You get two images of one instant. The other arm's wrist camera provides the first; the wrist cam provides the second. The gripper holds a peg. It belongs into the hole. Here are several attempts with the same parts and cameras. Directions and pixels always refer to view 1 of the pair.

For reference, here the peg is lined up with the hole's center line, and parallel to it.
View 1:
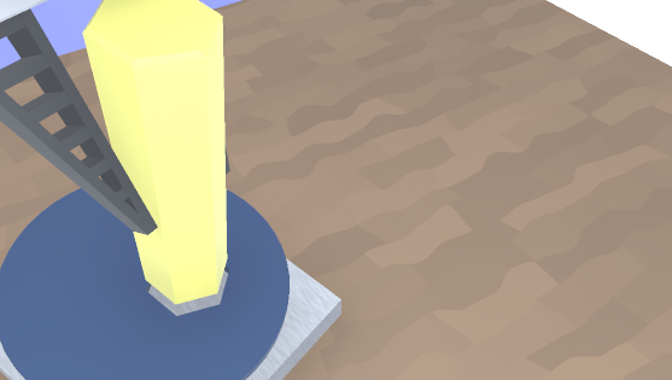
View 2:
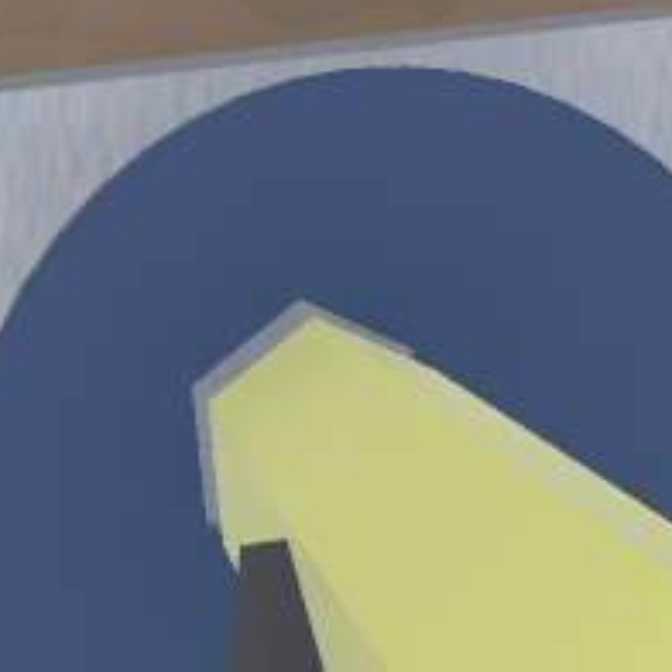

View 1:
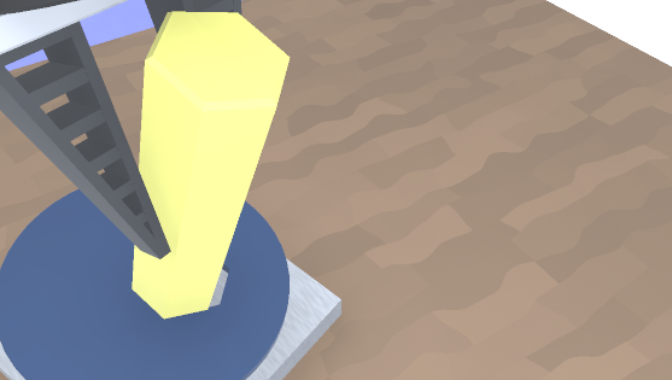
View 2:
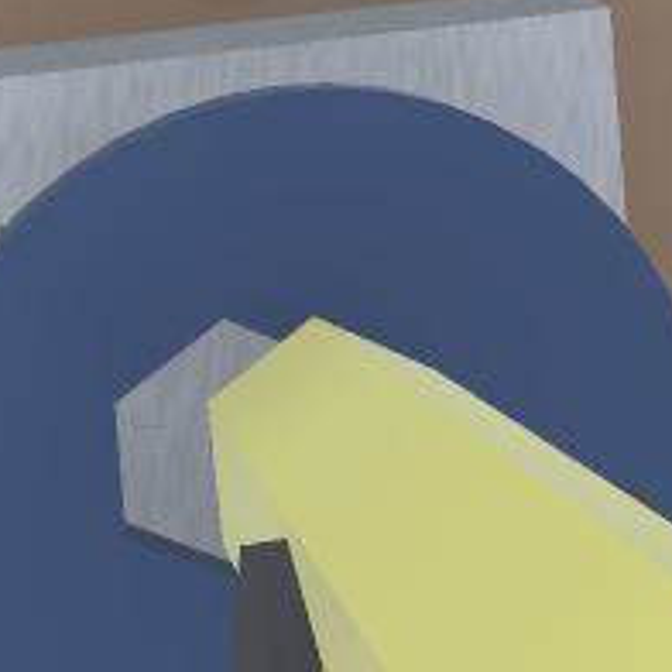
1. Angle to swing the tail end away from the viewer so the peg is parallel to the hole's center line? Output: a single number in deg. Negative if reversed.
+6
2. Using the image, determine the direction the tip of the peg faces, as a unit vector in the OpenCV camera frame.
[-0.31, 0.45, 0.84]

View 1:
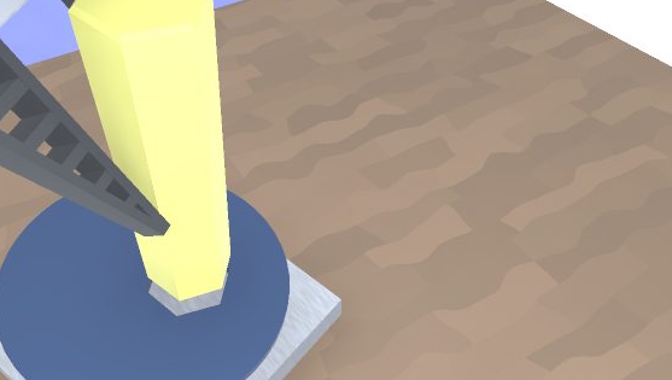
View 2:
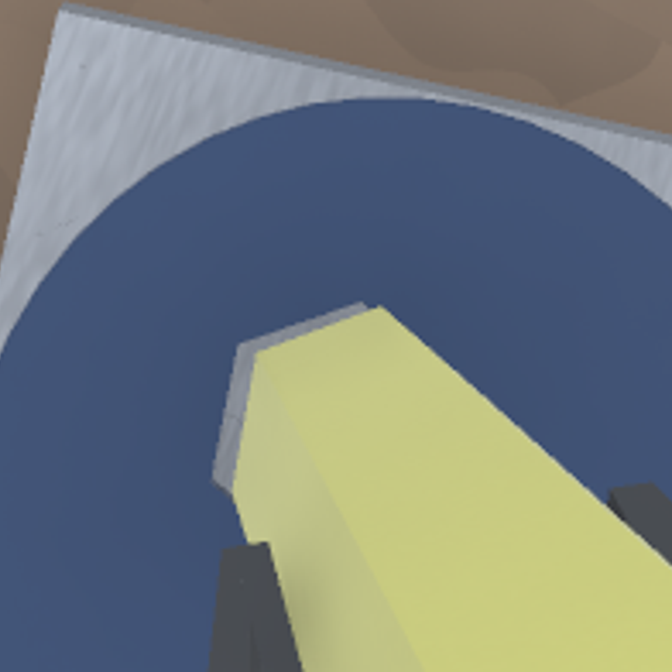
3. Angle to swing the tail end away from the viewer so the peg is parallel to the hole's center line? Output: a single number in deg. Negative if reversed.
-1
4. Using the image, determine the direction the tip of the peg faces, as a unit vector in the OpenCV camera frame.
[-0.10, 0.54, 0.83]

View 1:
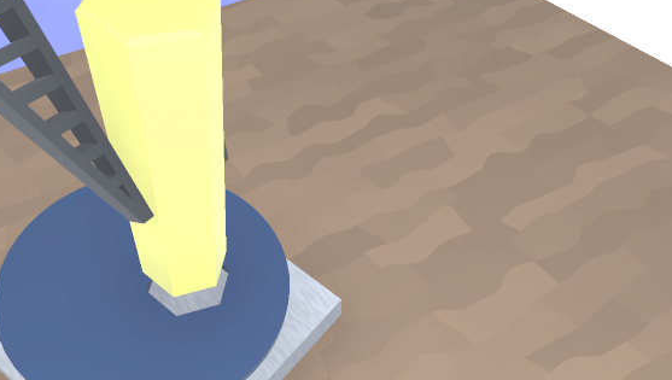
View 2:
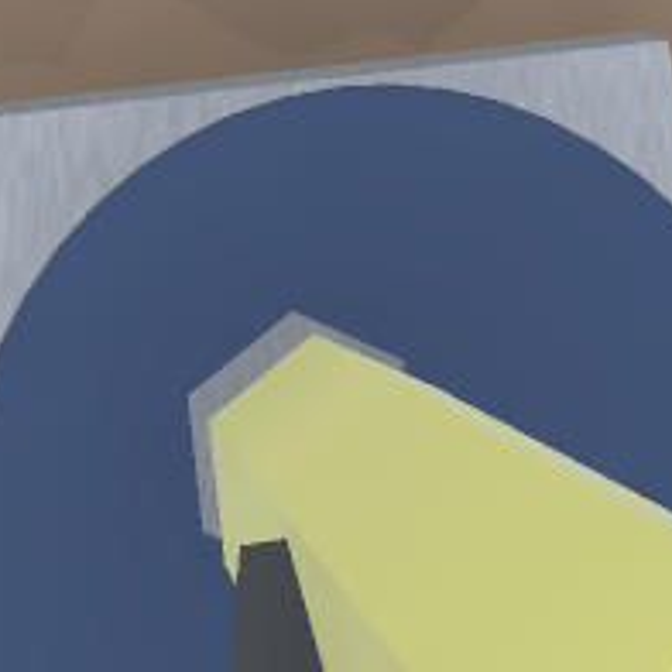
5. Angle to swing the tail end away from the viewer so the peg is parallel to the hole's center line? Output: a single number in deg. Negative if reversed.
0
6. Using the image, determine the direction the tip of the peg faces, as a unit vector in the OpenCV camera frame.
[-0.13, 0.52, 0.84]

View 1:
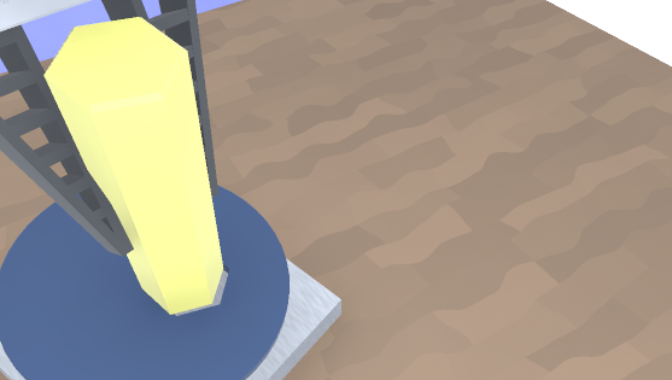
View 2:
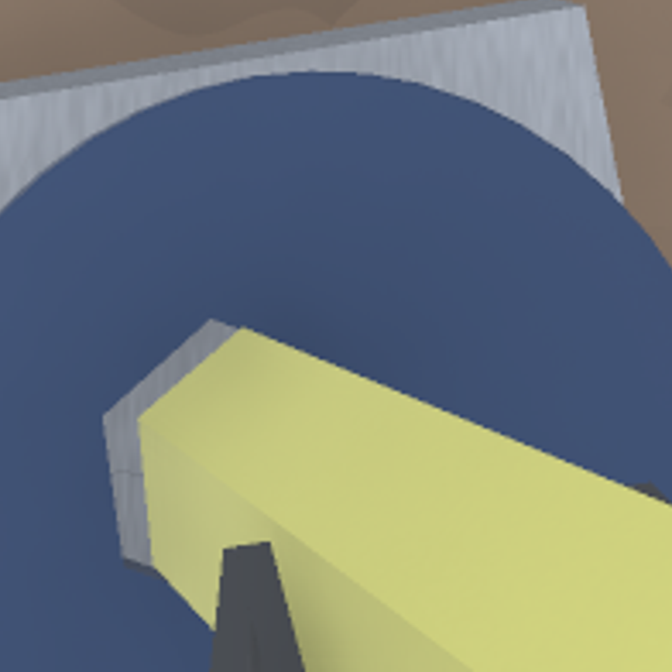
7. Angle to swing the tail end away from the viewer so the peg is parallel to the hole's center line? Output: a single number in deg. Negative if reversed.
+3
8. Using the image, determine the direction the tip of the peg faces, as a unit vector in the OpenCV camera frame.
[-0.07, 0.47, 0.88]
